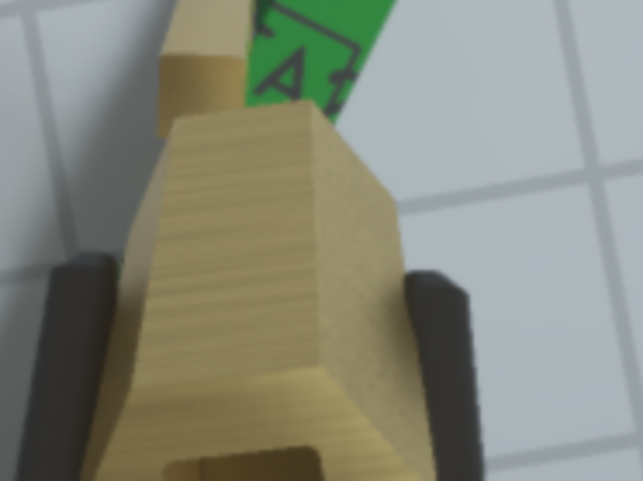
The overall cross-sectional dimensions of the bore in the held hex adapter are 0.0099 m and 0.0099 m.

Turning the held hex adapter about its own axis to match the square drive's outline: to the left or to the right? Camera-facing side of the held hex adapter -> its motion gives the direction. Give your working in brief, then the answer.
Across its leading end, its midline runs from [137, 230] to [386, 198]
Matched to the square drive, that would run from [136, 208] to [387, 221]
So it's rolled about 11° to the left
Answer: Right
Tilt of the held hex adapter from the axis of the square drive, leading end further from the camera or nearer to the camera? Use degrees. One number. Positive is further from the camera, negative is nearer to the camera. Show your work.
If it were straight, the held hex adapter would be seen about 22° from end-on
It's seen about 31° from end-on
Its rear end leans 31 - 22 = 9° further from the camera, so its leading end points nearer to the camera
Answer: -9
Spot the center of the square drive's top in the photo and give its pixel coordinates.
[200, 97]
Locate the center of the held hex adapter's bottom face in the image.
[261, 214]
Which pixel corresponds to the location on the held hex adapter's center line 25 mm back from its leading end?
[255, 420]
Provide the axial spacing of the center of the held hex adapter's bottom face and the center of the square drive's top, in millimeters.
31.2 mm
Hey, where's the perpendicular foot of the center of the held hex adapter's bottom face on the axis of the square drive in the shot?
[178, 211]
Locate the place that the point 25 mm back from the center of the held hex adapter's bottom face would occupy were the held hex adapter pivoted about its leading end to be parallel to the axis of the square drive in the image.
[255, 363]
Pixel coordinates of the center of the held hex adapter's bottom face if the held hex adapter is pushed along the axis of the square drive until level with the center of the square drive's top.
[266, 99]
